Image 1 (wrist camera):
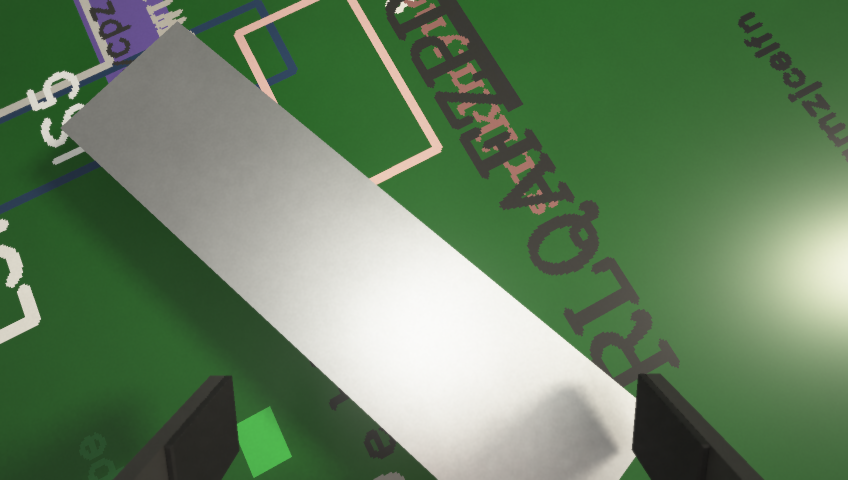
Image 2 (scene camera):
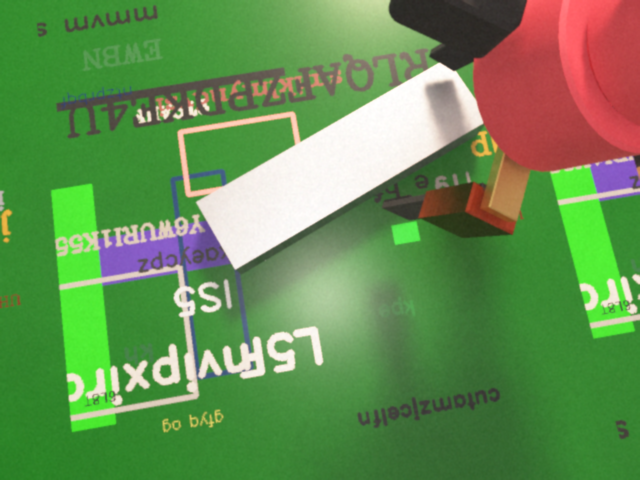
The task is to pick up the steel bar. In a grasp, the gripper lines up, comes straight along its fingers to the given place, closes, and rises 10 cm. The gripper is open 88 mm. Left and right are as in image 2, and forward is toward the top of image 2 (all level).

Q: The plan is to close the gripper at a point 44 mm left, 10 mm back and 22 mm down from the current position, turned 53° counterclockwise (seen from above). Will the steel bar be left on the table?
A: No.
